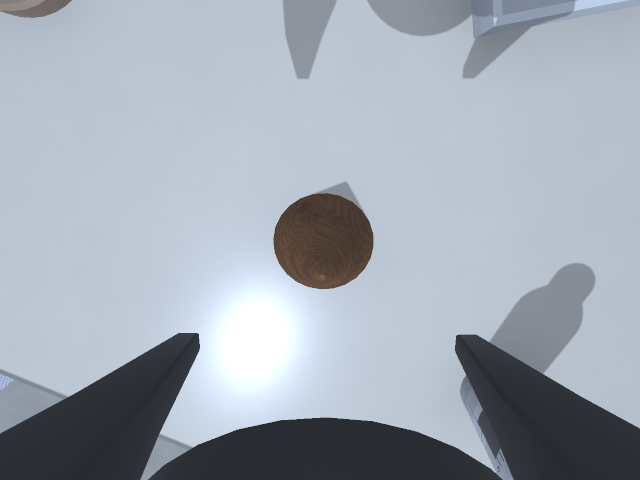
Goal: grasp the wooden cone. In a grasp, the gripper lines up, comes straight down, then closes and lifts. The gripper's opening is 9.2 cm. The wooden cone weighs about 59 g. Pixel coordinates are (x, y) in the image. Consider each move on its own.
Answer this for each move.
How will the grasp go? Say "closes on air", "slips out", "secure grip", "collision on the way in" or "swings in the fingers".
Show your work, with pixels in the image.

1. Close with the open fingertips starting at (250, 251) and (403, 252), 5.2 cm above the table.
Way in: clear.
The fingers overlap it by 0.7 cm from their tips.
They meet a corner or a slope.
That's too steep for friction to hold.
Answer: slips out

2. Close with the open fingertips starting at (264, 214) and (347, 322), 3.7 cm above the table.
Way in: clear.
The fingers overlap it by 1.7 cm from their tips.
They meet a corner or a slope.
That's too steep for friction to hold.
Answer: slips out
